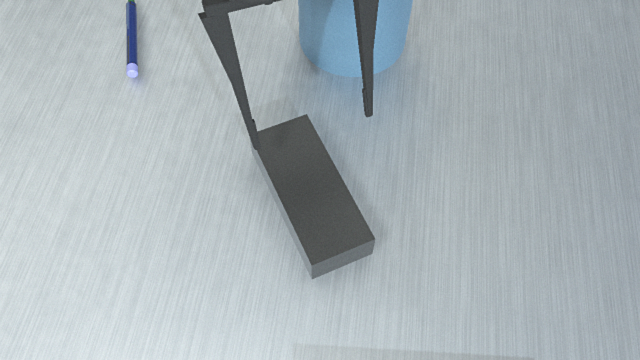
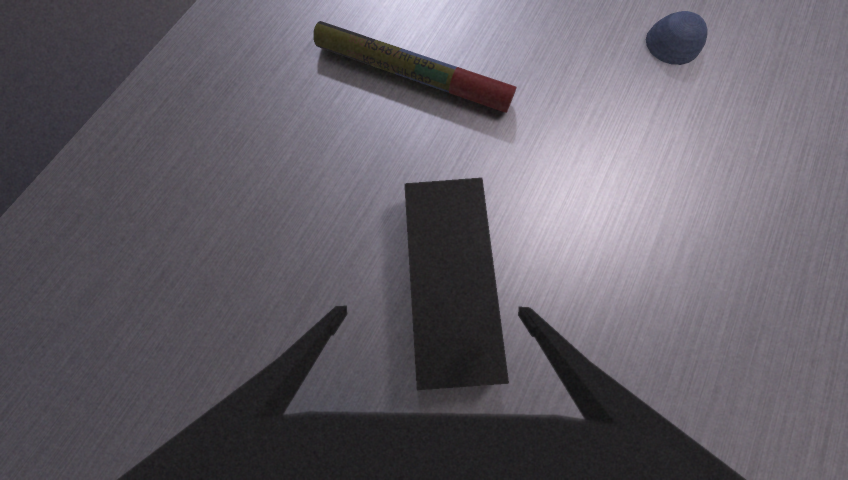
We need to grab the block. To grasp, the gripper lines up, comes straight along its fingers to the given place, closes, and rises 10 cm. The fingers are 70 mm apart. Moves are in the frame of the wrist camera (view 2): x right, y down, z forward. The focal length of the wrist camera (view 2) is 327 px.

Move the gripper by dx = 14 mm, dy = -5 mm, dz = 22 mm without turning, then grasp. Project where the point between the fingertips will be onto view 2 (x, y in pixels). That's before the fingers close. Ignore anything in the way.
(460, 290)

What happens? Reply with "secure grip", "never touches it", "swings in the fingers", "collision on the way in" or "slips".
never touches it

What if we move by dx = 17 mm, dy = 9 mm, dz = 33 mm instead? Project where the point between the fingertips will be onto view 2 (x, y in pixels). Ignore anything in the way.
(463, 314)
